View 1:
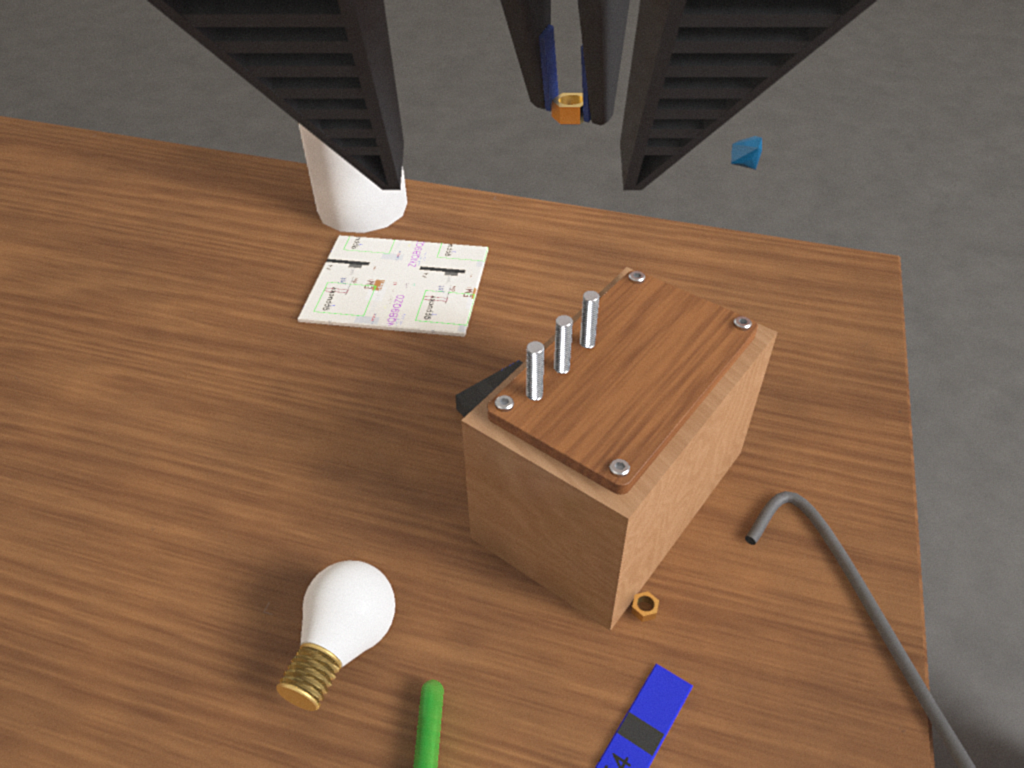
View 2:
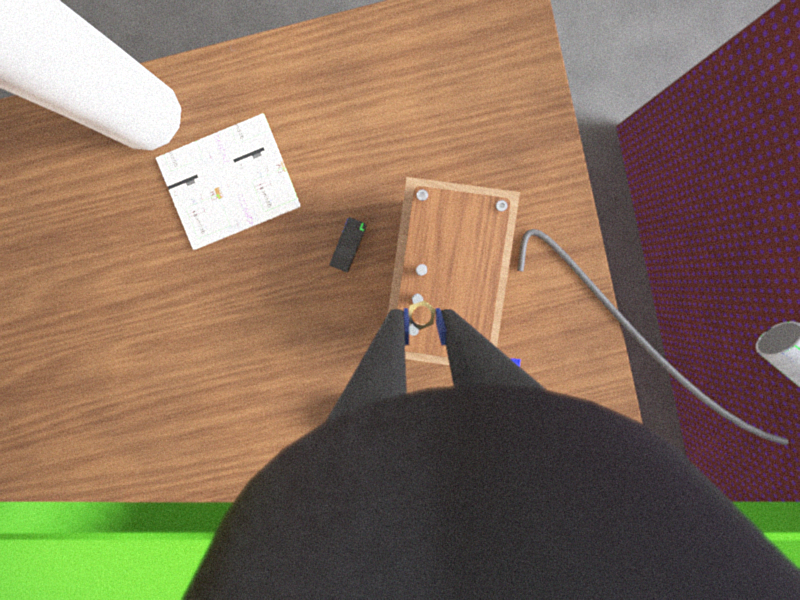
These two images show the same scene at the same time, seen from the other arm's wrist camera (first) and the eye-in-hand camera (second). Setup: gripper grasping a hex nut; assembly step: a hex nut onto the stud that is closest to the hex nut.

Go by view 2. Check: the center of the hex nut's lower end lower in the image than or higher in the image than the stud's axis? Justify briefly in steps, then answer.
Leading end at [422, 314], stud at [417, 300]
Gap along the axis ≈ 77.3 mm
Pushed straight on, it lands at [418, 304]
Its miss has a component of 4.6 px down in the image
Scale that way ≈ 1.8 px/mm
Offset = 4.6 / 1.8 = 2.6 mm
So: lower
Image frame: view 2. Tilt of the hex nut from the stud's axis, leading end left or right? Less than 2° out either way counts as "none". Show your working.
Leading end at [422, 314]
10 mm back along its center line: [420, 315]
If it were straight, that would be at [423, 316]
The difference has a component of 2.3 px left
At about 2.83 px/mm, that's 2.3 / 2.83 = 0.8 mm
Its tail end leans asin(0.8 / 10) = 5° that way, so its leading end points right
So: right
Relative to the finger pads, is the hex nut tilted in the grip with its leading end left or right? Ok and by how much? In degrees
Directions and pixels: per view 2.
right, 6°
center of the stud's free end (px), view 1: [564, 320]
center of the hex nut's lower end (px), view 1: [571, 117]
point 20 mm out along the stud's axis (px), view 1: [566, 275]
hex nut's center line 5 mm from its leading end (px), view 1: [571, 100]
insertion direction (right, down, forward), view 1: [0.01, 0.70, 0.72]
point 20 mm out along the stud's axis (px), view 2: [418, 301]
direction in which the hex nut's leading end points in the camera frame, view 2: [0.10, 0.00, 0.99]
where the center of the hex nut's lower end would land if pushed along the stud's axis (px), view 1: [561, 324]
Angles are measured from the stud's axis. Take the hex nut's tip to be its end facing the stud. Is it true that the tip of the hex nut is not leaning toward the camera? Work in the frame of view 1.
No
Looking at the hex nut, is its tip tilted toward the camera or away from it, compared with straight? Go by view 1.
toward
